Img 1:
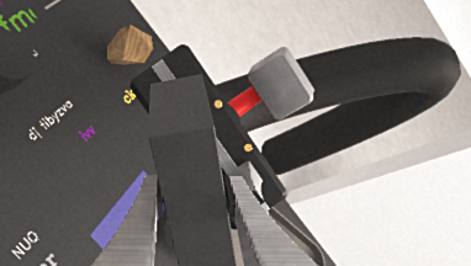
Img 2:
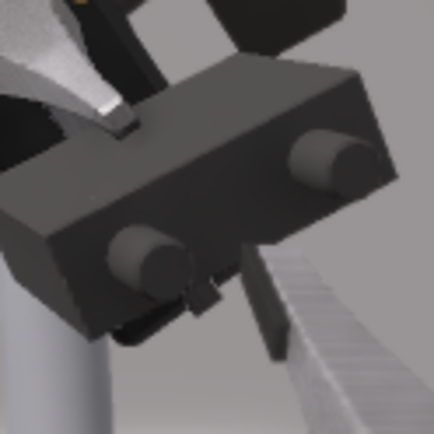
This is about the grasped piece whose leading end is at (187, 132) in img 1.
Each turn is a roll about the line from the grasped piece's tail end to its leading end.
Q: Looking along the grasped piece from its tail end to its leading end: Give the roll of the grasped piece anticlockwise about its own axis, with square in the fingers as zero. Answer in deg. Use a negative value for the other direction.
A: 11
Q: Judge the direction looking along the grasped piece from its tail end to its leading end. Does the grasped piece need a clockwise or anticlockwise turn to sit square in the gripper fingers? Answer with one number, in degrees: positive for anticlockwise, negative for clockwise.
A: -11
